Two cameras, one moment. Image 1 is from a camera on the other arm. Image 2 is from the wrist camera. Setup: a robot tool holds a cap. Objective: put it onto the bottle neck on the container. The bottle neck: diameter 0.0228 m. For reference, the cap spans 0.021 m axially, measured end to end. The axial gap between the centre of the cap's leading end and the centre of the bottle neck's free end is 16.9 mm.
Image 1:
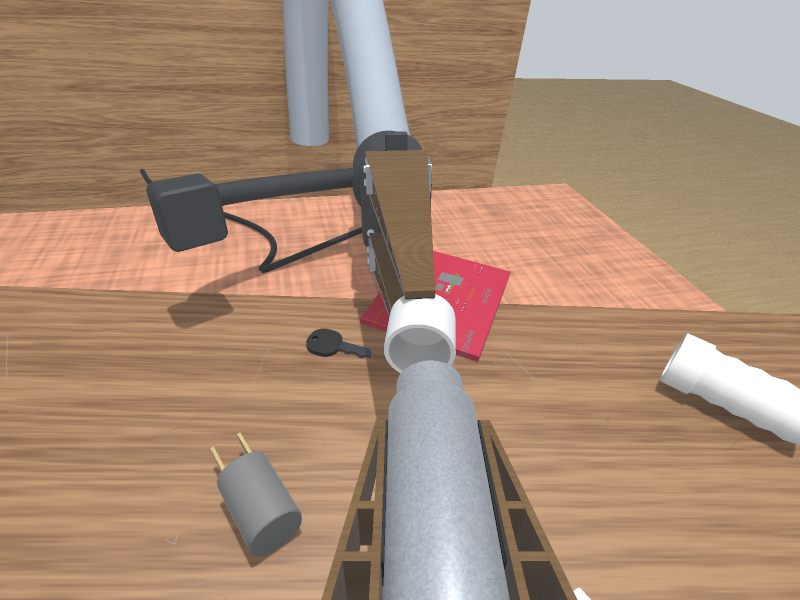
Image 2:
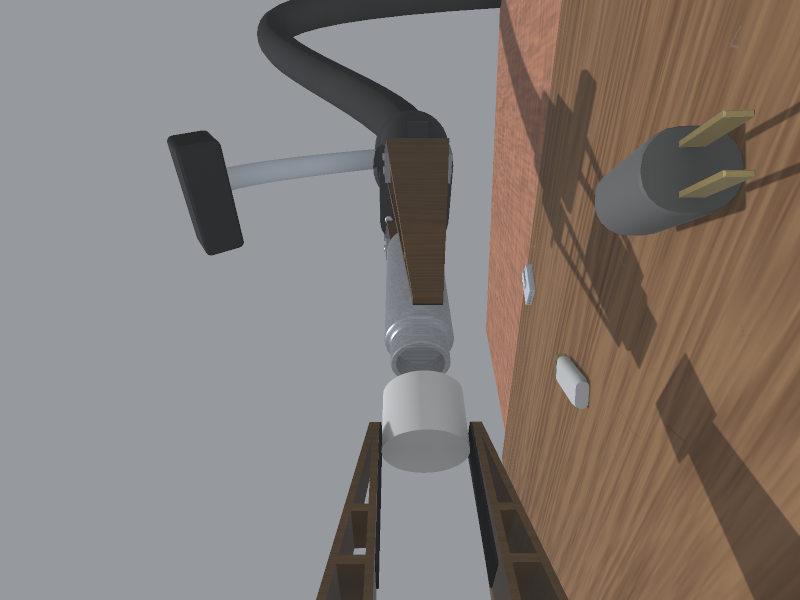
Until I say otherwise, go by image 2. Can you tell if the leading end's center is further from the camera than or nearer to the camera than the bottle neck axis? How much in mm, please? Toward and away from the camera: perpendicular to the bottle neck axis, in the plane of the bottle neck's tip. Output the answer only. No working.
2.8 mm nearer
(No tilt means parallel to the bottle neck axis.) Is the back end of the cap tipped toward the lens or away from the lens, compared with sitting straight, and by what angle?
Away from the lens, 5°
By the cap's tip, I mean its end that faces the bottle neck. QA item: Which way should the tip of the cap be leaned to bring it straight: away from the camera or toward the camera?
The tip should be leaned 5° away from the camera.
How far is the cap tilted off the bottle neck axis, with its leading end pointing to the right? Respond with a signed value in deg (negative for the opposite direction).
1
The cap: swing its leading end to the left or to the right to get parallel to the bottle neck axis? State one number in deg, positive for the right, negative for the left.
-1
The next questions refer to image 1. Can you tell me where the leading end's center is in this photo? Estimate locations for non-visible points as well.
x=419, y=352
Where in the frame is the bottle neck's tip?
x=429, y=384
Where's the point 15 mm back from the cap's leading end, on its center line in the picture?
x=421, y=328
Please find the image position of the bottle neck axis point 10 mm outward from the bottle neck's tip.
x=427, y=364
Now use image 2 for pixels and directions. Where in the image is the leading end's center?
x=423, y=394
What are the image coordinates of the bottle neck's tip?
x=420, y=364
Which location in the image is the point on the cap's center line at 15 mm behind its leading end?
x=424, y=433
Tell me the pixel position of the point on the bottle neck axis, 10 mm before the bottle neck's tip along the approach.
x=421, y=384
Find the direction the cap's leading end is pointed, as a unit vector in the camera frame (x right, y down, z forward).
[0.00, -0.69, 0.72]
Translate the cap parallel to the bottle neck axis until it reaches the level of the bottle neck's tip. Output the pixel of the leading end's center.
x=420, y=358
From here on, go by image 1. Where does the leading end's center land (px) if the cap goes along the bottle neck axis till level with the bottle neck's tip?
x=421, y=384
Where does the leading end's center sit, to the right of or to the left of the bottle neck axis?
left
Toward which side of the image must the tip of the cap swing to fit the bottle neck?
Right
